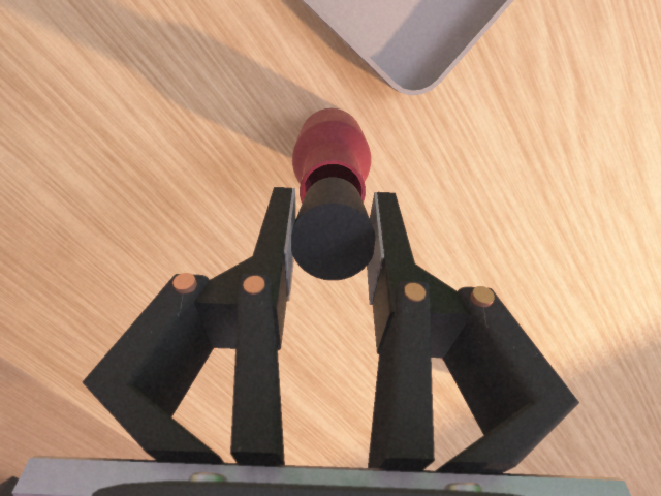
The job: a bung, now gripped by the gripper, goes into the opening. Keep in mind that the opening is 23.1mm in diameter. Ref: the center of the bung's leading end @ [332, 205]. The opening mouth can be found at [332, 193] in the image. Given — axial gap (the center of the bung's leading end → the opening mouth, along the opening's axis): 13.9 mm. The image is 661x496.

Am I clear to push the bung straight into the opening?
Yes. It's lined up and straight, so guide it straight in.
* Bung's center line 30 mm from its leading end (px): [332, 241]
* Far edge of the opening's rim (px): [333, 220]
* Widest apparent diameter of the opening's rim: 59 px
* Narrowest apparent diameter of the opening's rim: 56 px
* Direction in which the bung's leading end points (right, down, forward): [0.02, -0.44, 0.90]
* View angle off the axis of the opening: 19 deg
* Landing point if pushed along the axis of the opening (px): [332, 192]
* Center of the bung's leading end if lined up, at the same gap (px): [332, 206]
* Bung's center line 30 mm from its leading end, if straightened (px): [333, 243]
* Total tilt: 2 deg
